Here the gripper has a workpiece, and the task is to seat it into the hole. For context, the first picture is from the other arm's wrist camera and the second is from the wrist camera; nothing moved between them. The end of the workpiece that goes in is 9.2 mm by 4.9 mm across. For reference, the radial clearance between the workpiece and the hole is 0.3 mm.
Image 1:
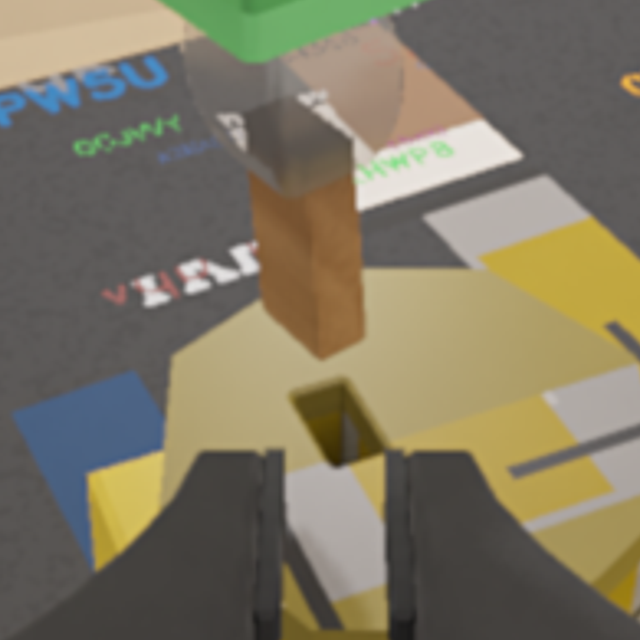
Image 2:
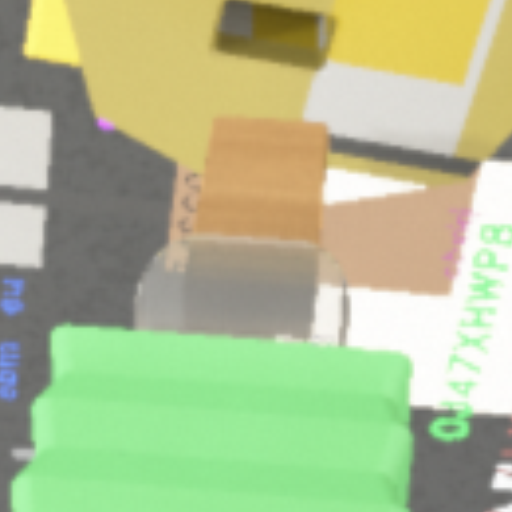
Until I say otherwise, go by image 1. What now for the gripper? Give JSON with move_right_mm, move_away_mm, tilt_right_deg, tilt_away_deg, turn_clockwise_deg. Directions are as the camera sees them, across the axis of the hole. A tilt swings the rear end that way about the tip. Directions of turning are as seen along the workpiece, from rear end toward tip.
{"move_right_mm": 2.3, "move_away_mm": 1.1, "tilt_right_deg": 5, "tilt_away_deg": -3, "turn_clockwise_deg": 11}
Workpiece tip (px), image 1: [313, 324]
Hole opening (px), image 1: [338, 420]
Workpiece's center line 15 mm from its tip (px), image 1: [301, 177]
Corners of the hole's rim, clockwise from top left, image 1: [289, 393], [344, 377], [389, 449], [332, 467]
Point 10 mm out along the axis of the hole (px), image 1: [341, 336]
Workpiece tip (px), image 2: [270, 142]
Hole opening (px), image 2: [275, 37]
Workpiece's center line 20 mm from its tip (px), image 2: [248, 309]
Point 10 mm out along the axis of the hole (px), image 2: [276, 100]
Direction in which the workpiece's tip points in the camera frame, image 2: [0.11, -0.57, 0.81]
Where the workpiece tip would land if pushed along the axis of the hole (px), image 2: [269, 63]
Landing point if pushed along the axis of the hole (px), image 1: [312, 429]

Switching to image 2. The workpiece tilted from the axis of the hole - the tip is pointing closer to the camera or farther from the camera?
Closer

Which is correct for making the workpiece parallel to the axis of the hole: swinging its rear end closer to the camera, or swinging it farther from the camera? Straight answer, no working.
Closer
